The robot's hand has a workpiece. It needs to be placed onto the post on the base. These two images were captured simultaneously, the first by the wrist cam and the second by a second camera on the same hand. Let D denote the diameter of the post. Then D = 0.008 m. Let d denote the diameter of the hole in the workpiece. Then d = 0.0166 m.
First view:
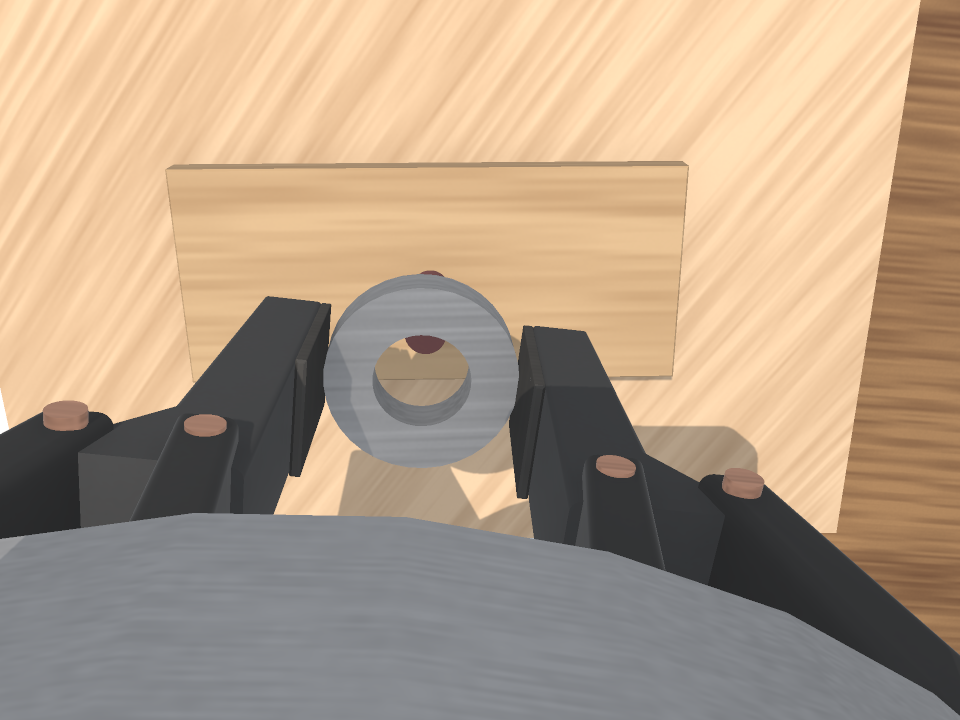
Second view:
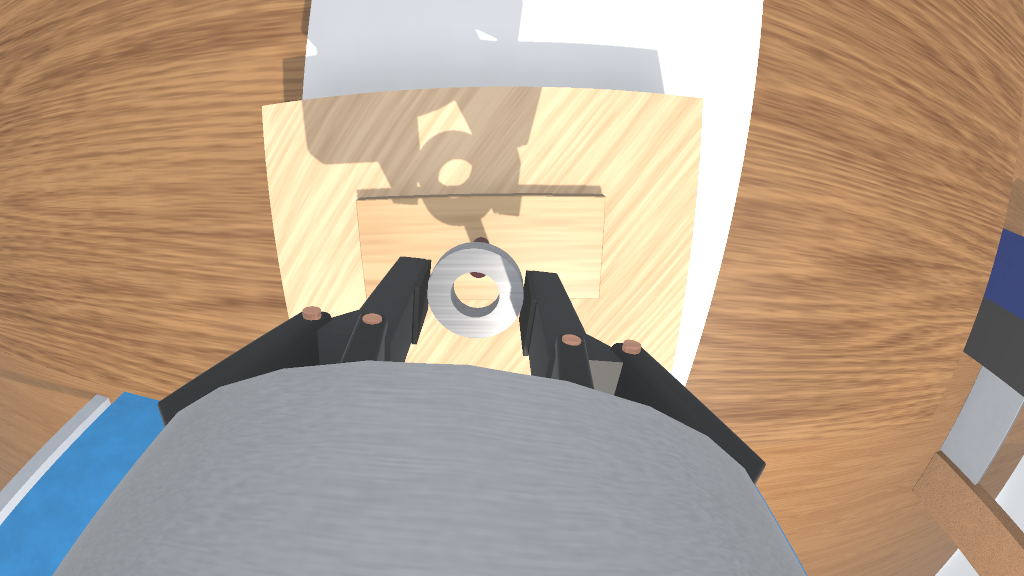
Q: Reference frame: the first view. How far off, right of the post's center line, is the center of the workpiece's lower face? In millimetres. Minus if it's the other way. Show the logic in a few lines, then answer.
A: Leading end at (421, 363), post at (425, 334)
Gap along the axis ≈ 16.9 mm
Pushed straight on, it lands at (425, 330)
Its miss has a component of 0.5 px left
Scale that way ≈ 5.17 px/mm
Offset = 0.5 / 5.17 = 0.1 mm
=> -0.1

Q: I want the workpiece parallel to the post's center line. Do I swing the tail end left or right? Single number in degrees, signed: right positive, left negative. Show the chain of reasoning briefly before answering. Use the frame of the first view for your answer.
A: Leading end at (421, 363)
10 mm back along its center line: (422, 385)
If it were straight, that would be at (419, 385)
The difference has a component of 2.8 px right
At about 6.04 px/mm, that's 2.8 / 6.04 = 0.5 mm
Its tail end leans asin(0.5 / 10) = 3° that way, so its leading end points left
=> -3

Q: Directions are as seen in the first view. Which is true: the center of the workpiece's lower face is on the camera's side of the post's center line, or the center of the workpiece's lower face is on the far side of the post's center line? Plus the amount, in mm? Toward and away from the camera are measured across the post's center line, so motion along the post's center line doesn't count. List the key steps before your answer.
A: The first view: leading end at (421, 363), post at (425, 334)
The second view: leading end at (476, 286), post at (478, 268)
Let g be the gap along the axis, d the offset away from the first view's camera, and s the offset to the right in the first view
s ≈ -0.1 mm
In the first view it looks 5.0 mm out along the axis: 0.34 g + 0.94 d = 5.0
In the second view it looks 6.4 mm out along the axis: 0.33 g - 0.94 d = 6.4
Solving: g = 17.0 mm, d = -0.8 mm
=> 0.8 mm to the camera's side

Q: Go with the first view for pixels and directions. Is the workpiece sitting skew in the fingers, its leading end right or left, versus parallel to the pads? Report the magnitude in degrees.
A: 3 degrees left
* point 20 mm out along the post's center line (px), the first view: (421, 374)
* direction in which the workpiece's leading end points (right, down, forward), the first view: [-0.07, -0.37, 0.93]
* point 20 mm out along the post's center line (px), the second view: (476, 287)
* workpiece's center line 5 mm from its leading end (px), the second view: (475, 291)
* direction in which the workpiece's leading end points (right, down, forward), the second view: [0.02, -0.36, 0.93]
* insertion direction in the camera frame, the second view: [-0.03, -0.36, 0.93]
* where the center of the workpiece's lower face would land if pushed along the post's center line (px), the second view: (478, 270)
